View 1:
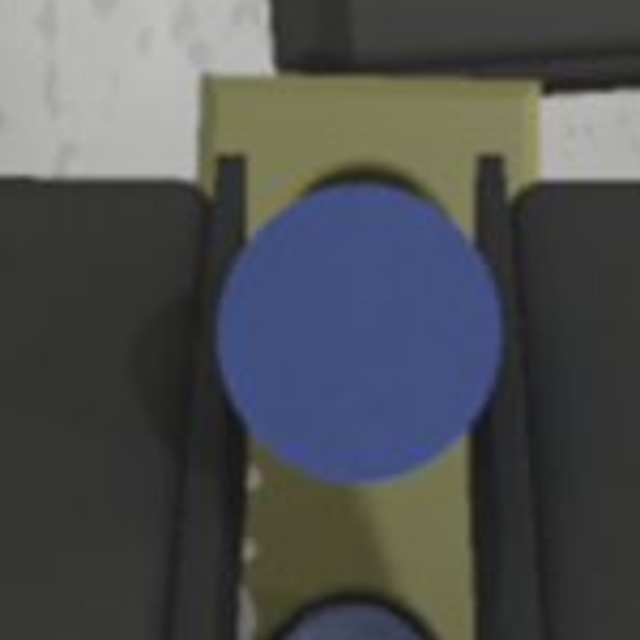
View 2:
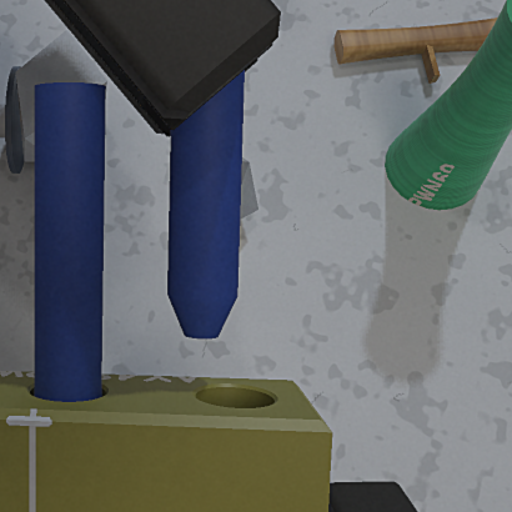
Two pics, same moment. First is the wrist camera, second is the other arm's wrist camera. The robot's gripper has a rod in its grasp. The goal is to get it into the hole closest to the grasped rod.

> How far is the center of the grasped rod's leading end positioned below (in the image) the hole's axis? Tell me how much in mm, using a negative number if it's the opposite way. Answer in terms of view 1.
5
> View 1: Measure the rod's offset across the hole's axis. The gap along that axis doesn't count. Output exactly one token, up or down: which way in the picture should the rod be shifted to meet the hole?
up
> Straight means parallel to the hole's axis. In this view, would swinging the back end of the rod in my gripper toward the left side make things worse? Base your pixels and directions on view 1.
Yes
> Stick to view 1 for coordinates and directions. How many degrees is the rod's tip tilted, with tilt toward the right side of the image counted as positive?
2°
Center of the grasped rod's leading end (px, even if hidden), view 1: [359, 346]
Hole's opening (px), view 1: [362, 261]
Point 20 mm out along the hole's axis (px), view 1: [377, 245]
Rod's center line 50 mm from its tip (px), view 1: [359, 333]
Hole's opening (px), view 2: [234, 395]
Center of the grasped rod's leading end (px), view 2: [201, 335]
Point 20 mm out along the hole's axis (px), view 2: [240, 250]
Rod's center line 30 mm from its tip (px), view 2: [206, 112]
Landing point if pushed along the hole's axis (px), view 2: [199, 393]
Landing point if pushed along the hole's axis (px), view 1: [354, 348]
